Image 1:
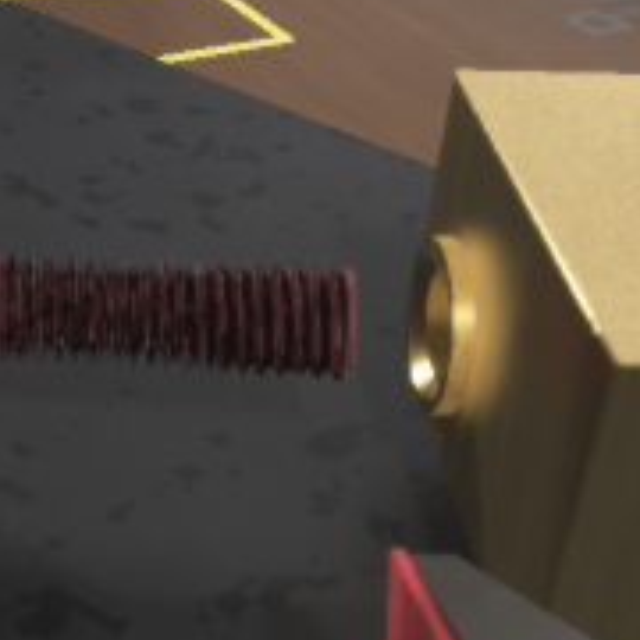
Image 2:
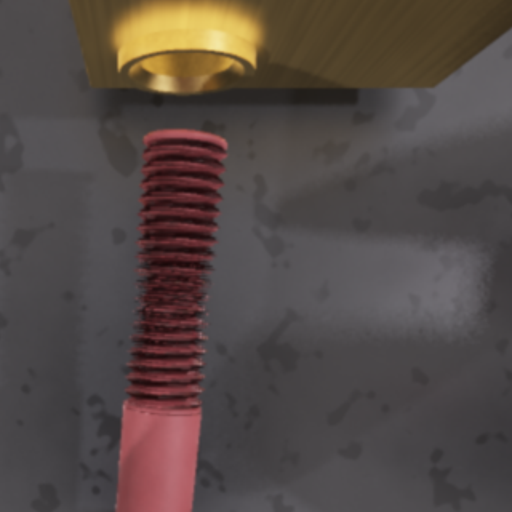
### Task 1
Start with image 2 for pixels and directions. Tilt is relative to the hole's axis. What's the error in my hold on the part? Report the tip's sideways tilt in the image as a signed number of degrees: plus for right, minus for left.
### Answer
5°
